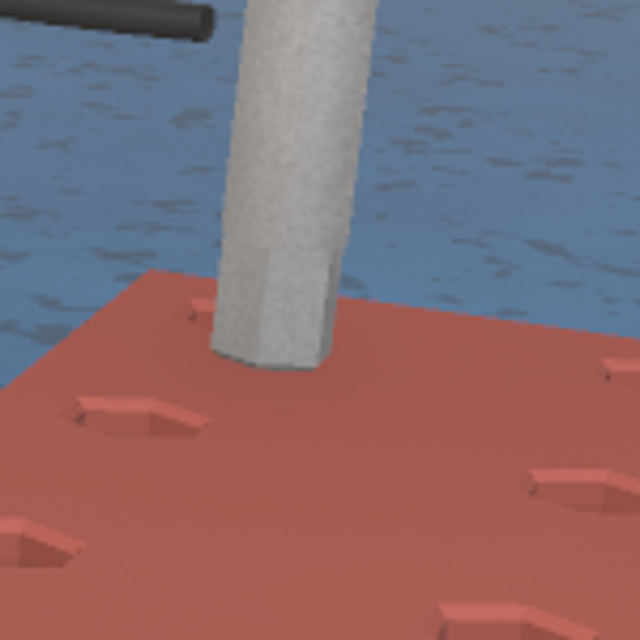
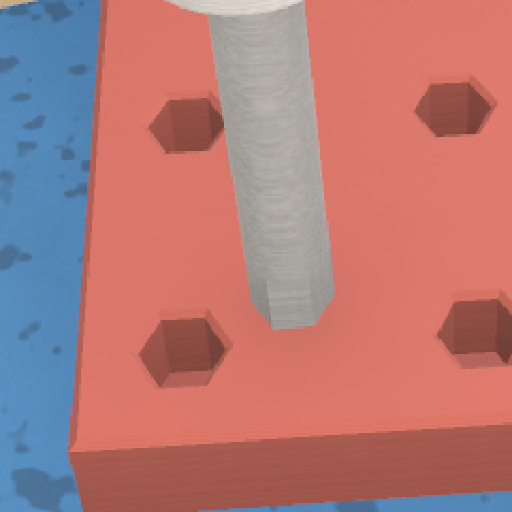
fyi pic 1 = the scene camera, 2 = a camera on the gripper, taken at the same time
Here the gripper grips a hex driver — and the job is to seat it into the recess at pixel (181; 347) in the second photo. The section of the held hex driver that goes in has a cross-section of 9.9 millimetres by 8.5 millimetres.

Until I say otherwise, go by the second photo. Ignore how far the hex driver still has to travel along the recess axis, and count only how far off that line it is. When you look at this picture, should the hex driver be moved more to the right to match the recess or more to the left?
left

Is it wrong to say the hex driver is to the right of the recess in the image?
No

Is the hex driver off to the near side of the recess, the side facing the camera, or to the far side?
far
